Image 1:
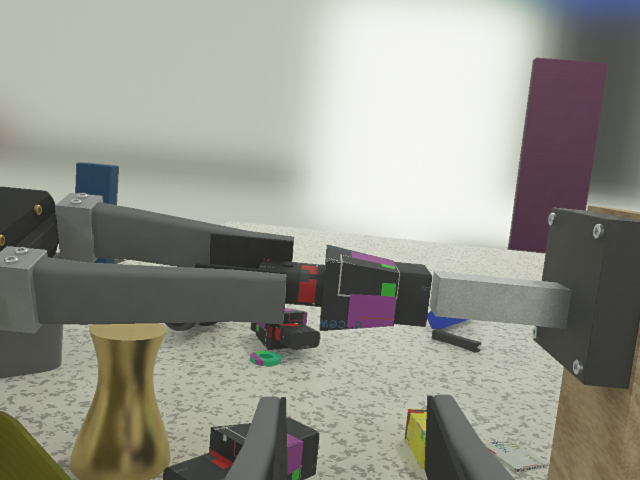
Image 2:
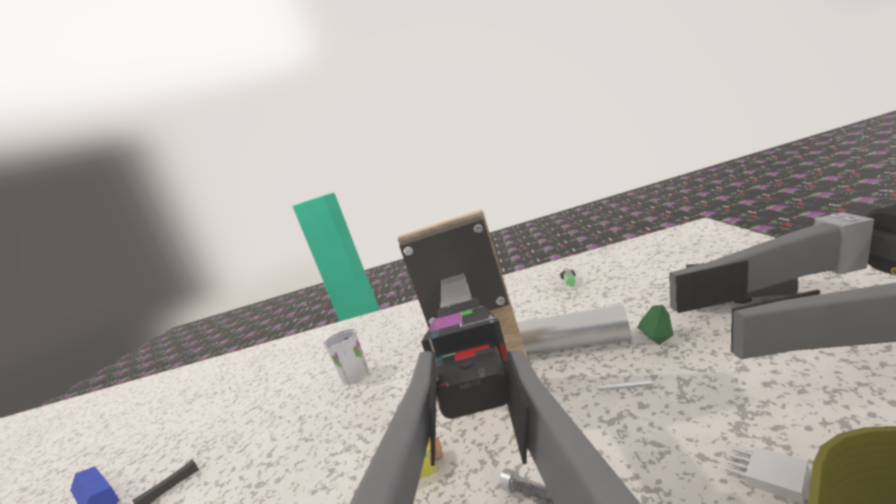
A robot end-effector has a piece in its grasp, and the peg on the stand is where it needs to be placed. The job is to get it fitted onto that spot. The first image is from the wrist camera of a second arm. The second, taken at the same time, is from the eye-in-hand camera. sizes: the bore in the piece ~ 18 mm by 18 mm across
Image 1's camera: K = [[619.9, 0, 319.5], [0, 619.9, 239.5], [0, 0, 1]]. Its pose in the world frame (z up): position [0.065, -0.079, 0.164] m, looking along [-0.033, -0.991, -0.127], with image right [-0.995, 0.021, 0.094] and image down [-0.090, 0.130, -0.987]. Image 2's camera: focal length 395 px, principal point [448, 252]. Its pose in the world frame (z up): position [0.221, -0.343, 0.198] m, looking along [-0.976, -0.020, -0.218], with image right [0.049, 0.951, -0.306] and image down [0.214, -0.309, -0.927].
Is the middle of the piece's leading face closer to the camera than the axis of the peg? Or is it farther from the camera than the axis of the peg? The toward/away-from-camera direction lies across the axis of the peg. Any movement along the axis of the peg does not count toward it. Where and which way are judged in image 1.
Closer

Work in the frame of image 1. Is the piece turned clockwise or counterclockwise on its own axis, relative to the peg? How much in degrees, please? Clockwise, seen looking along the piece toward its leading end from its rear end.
Clockwise, 2.2°

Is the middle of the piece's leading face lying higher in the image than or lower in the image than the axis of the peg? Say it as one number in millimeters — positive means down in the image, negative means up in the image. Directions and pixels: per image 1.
1.3

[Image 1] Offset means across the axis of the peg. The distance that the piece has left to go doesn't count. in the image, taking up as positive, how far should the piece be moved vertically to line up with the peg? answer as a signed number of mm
+1.3 mm

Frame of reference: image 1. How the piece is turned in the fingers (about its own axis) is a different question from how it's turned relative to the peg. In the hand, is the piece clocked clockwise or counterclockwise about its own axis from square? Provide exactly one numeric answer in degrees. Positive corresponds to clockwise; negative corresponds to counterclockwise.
-15.3
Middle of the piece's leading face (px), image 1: [425, 294]
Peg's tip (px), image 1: [434, 292]
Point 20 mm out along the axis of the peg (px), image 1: [390, 288]
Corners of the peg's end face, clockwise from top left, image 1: [433, 270], [440, 277], [435, 316], [429, 307]
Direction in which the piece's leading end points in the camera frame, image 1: [1.00, 0.09, 0.00]
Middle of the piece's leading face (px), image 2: [463, 321]
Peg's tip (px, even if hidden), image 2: [459, 318]
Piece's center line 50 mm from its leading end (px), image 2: [469, 365]
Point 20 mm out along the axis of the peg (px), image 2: [460, 332]
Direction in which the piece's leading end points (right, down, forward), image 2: [-0.02, -0.22, 0.97]
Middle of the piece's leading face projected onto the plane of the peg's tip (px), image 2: [462, 318]
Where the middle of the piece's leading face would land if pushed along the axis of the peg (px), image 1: [435, 295]
